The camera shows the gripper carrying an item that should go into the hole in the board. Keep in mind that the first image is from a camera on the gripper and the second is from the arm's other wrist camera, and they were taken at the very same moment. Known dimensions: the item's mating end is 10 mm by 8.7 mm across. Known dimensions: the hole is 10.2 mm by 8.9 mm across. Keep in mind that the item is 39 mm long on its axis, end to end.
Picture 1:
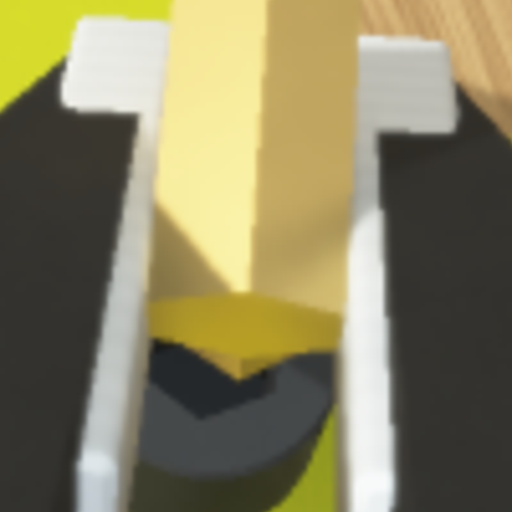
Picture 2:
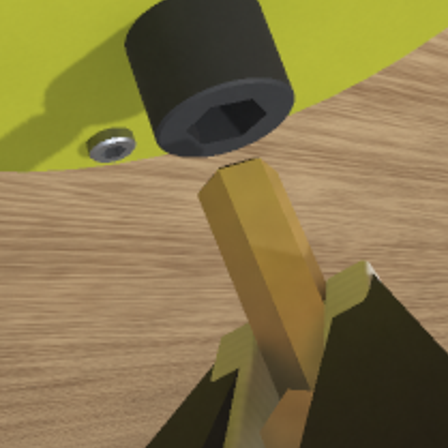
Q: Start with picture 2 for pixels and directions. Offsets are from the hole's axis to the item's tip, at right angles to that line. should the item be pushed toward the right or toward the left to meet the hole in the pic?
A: toward the right
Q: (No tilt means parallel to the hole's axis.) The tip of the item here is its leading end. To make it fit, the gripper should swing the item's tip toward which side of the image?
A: Right
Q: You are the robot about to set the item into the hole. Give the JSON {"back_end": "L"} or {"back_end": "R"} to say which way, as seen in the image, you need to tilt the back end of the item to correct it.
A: {"back_end": "L"}
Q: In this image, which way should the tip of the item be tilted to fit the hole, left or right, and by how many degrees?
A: Right, 3 degrees
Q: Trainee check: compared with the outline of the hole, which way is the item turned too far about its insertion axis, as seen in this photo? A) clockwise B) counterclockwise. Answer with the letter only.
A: B
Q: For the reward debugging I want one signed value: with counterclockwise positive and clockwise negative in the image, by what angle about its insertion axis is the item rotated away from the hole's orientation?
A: 4°
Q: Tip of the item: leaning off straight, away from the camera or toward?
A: Away
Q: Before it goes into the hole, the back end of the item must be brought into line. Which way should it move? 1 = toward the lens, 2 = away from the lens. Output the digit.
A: 2
